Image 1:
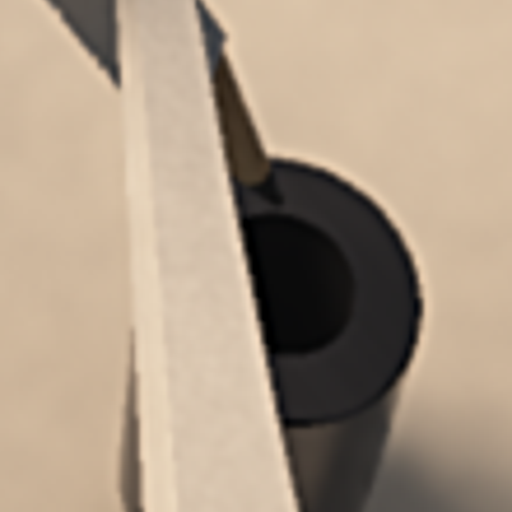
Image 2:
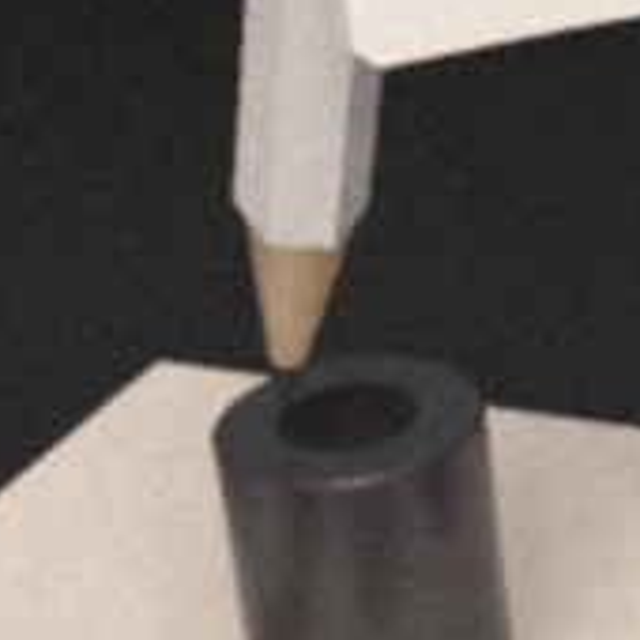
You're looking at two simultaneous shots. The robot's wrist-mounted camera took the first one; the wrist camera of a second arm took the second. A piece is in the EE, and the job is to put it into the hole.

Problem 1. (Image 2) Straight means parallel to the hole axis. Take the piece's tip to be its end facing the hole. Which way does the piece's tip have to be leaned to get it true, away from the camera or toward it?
Toward
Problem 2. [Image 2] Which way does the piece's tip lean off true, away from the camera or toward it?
Away
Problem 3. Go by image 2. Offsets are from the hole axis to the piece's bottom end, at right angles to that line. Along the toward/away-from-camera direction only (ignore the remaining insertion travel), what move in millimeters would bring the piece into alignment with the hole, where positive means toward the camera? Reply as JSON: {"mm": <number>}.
{"mm": -2}
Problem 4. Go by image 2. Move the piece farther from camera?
Yes
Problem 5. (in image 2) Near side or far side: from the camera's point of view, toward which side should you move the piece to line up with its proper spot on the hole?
Far side
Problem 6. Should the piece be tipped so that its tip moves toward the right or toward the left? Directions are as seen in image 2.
Its tip should move toward the right.
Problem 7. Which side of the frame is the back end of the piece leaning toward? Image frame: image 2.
Right
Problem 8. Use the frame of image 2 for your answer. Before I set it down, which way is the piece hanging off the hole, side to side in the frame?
Left
